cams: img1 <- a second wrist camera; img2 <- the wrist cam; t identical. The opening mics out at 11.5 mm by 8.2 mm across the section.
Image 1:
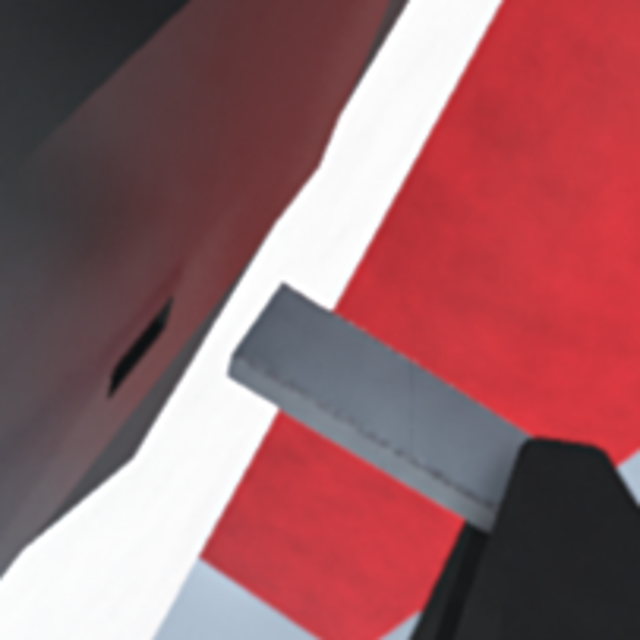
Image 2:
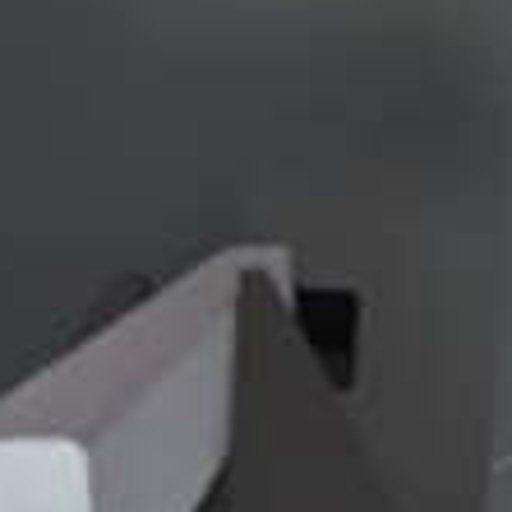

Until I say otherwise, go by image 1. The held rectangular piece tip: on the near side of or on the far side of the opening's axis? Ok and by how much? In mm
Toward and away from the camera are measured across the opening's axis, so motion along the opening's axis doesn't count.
Near side, 3 mm

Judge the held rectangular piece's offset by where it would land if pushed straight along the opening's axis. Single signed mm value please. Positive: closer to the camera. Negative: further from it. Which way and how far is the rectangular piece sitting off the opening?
3
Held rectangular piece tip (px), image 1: [253, 328]
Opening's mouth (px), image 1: [140, 347]
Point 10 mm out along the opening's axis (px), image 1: [225, 398]
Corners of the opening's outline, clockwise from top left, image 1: [175, 291], [166, 328], [106, 403], [111, 369]
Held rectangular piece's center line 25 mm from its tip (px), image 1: [455, 451]
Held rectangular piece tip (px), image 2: [257, 297]
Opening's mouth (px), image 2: [320, 339]
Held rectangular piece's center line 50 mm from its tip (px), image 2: [167, 394]
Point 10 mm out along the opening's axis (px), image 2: [315, 355]
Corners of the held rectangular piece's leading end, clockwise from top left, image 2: [219, 248], [288, 244], [294, 346], [226, 349]
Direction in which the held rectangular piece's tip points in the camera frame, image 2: [0.17, -0.17, 0.97]
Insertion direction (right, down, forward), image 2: [0.14, -0.17, 0.98]
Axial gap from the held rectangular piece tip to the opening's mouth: 9 mm
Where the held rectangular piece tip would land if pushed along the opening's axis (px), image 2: [264, 286]
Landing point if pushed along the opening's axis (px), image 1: [177, 280]

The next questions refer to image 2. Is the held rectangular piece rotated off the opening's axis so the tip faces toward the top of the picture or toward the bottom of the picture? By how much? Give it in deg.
Down, 0.1°
